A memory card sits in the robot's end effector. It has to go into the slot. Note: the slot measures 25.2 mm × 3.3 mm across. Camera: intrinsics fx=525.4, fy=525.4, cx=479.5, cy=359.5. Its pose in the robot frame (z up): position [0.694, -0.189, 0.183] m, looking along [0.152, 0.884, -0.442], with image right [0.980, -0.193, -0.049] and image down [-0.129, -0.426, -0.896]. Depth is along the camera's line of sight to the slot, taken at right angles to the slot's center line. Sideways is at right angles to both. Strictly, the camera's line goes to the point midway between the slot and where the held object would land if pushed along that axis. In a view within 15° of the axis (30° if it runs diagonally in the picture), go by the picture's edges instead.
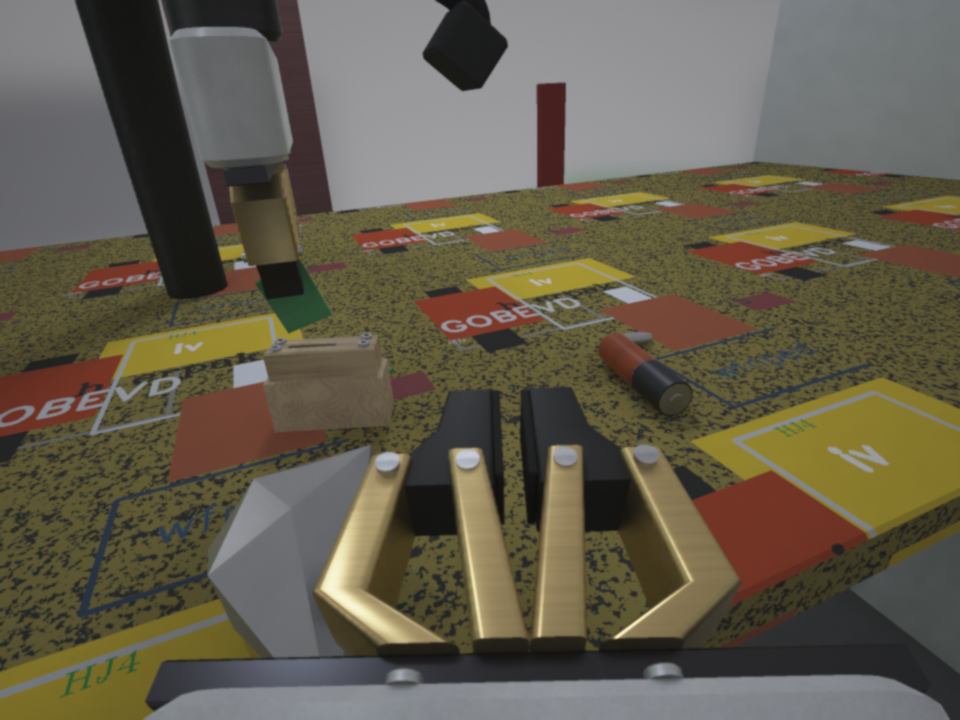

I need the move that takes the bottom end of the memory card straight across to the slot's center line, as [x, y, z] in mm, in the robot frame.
[-1.6, 1.3, 0.0]

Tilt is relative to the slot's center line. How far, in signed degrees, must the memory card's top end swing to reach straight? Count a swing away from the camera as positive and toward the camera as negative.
+10°

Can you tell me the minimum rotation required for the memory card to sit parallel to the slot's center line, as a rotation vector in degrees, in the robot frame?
[-13, 15, 0]

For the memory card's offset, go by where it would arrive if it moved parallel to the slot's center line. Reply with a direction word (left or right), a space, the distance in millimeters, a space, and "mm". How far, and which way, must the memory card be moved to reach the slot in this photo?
left 1 mm

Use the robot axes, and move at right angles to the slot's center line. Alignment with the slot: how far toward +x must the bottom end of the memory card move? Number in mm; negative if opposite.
-2

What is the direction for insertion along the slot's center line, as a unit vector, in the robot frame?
[0.00, 0.00, -1.00]

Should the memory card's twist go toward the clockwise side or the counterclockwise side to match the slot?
clockwise

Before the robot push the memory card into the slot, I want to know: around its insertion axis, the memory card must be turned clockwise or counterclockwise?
Clockwise

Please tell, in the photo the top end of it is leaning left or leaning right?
left

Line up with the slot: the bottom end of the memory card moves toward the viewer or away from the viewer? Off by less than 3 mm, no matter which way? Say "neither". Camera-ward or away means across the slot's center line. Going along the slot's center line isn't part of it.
neither

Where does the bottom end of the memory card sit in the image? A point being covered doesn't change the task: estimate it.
x=310, y=323

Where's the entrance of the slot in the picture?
x=312, y=345

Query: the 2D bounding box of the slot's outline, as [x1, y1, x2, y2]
[287, 343, 336, 348]

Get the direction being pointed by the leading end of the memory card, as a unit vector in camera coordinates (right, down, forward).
[0.26, 0.71, 0.65]

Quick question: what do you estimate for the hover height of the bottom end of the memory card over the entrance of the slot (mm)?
13 mm

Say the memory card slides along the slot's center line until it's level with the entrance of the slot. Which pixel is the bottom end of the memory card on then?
x=315, y=346
